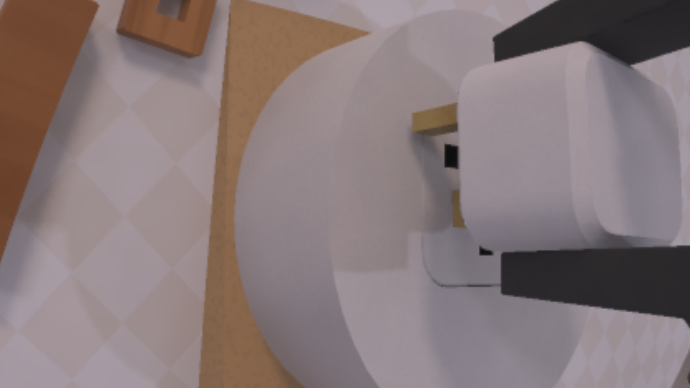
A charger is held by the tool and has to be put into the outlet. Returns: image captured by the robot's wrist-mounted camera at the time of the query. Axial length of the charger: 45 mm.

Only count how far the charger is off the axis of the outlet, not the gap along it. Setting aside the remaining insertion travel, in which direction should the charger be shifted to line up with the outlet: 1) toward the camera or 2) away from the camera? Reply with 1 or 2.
2
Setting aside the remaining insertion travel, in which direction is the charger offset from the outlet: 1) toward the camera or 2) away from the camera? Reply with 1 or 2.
1
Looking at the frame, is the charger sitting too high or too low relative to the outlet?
Too high
